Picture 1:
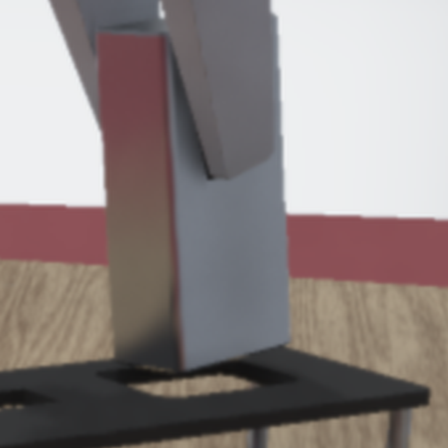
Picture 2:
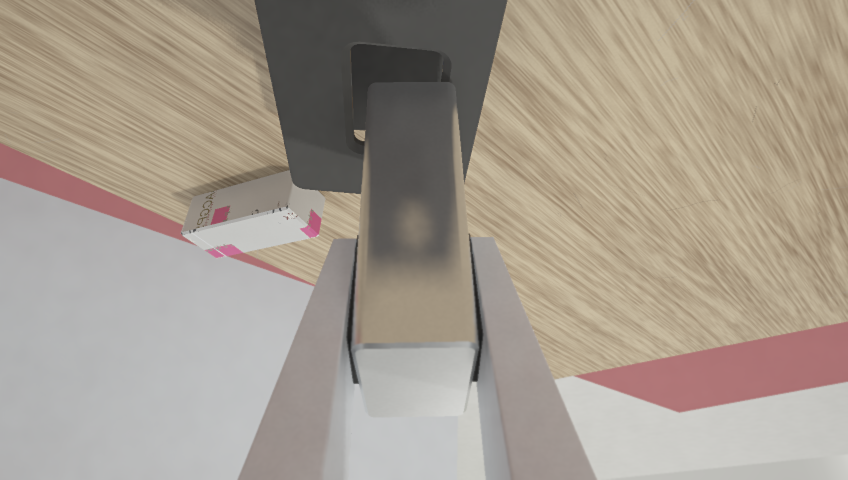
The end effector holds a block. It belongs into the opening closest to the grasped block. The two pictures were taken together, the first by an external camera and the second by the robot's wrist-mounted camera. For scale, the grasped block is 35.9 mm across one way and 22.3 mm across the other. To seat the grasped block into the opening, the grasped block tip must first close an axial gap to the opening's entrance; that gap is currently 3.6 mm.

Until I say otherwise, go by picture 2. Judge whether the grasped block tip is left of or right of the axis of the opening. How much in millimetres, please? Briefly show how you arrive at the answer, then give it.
Tip at (412, 134), opening at (394, 107)
Gap along the axis ≈ 3.6 mm
Pushed straight in, it lands at (413, 124)
Its miss has a component of 20.4 px right
Scale that way ≈ 3.63 px/mm
Offset = 20.4 / 3.63 = 5.6 mm
Final answer: right, 5.6 mm
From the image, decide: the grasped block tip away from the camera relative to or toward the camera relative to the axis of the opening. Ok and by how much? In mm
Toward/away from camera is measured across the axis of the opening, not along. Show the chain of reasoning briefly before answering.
Picture 2: tip at (412, 134), opening at (394, 107)
Picture 1: tip at (202, 353), opening at (198, 376)
Let g be the gap along the axis, d the offset away from picture 2's camera, and s the offset to the right in picture 2
s ≈ 5.6 mm
In picture 2 it looks 6.5 mm out along the axis: 0.71 g + 0.71 d - 0.02 s = 6.5
In picture 1 it looks 5.2 mm out along the axis: 0.98 g + 0.13 d + 0.16 s = 5.2
Solving: g = 3.6 mm, d = 5.7 mm
Final answer: away, 5.7 mm
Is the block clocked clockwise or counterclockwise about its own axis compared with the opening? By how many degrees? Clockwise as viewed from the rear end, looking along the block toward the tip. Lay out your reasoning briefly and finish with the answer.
Across its tip, its midline runs from (374, 134) to (449, 134)
Matched to the opening, that would run from (374, 132) to (449, 136)
So it's rolled about 4° counterclockwise
Final answer: counterclockwise, 4°
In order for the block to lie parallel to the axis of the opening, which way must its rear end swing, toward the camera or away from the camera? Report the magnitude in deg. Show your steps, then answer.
Tip at (412, 134)
50 mm back along its center line: (414, 288)
If it were straight, that would be at (399, 298)
The difference has a component of 9.6 px toward the camera
At about 1.96 px/mm, that's 9.6 / 1.96 = 4.9 mm
Its rear end leans asin(4.9 / 50) = 6° that way, so its tip points away from the camera
Final answer: away, 6°
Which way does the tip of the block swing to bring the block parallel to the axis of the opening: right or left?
right
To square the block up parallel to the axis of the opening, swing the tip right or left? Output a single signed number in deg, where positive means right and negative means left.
+4
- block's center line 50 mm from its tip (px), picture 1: (192, 126)
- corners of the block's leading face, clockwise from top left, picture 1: (113, 362), (224, 333), (291, 344), (180, 374)
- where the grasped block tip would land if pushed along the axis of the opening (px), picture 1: (201, 369)
